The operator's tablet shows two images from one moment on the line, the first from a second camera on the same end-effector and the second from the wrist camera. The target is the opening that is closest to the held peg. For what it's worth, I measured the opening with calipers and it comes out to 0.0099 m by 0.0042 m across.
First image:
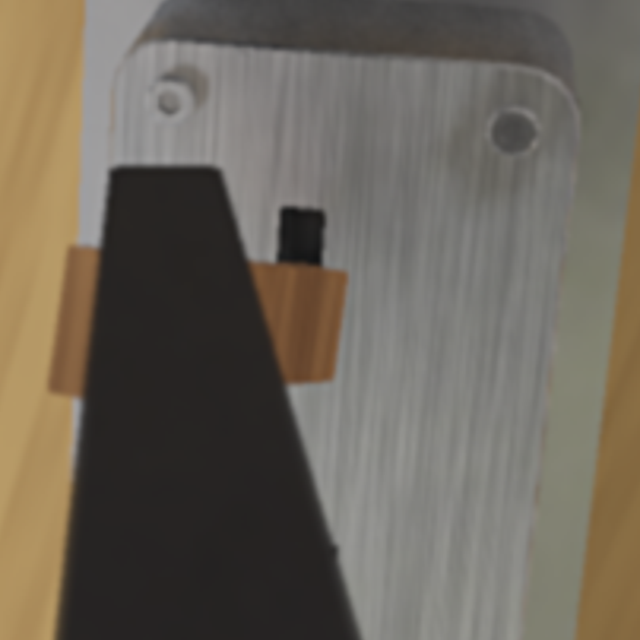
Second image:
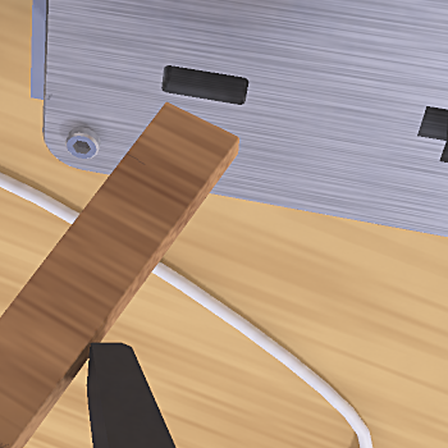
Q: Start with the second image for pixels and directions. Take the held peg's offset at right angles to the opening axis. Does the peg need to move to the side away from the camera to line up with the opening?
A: Yes

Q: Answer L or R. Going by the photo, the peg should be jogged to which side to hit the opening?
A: L

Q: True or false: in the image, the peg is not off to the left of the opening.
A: True

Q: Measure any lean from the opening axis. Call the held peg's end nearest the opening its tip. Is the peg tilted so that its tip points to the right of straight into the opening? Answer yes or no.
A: yes

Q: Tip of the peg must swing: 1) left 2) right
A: 1

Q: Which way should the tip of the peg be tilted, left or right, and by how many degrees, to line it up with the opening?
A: Left, 20 degrees

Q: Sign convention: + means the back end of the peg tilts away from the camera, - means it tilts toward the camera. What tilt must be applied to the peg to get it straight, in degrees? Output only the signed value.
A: -17

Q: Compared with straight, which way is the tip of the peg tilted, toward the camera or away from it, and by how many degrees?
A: Toward the camera, 17°
